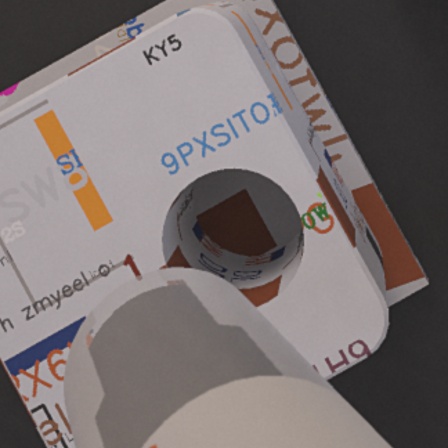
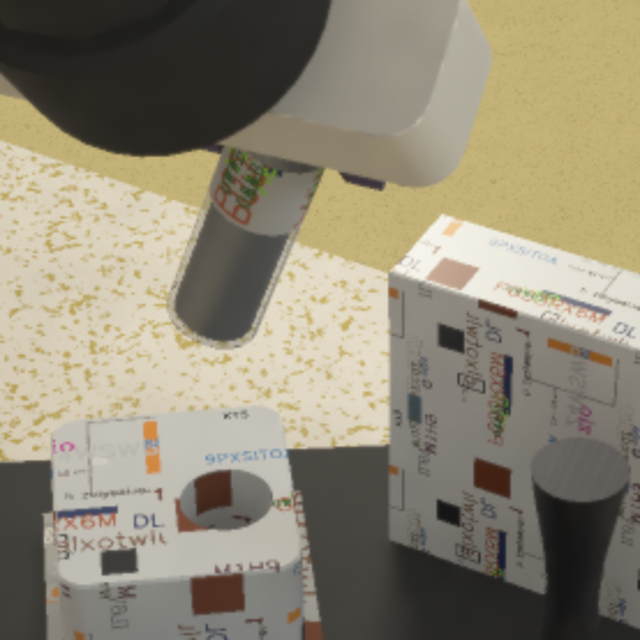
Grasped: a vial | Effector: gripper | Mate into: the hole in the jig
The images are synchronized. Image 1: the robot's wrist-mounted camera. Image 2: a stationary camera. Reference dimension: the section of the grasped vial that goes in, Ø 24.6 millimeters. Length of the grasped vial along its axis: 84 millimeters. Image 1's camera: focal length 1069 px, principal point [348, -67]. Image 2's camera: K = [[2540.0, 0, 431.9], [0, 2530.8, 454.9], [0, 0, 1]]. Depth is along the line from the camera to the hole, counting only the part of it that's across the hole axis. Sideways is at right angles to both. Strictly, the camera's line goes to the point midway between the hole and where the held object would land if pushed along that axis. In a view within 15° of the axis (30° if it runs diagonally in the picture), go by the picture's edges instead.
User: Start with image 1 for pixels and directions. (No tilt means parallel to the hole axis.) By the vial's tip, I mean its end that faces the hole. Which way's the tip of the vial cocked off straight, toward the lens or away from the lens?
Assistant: Away
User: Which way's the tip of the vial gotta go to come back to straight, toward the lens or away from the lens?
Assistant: Toward
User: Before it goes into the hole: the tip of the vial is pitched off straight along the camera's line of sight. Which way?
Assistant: Away from the lens
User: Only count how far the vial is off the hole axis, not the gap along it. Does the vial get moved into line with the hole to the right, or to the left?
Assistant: right
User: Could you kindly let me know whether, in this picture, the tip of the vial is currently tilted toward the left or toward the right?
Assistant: The tip is tilted toward the left.
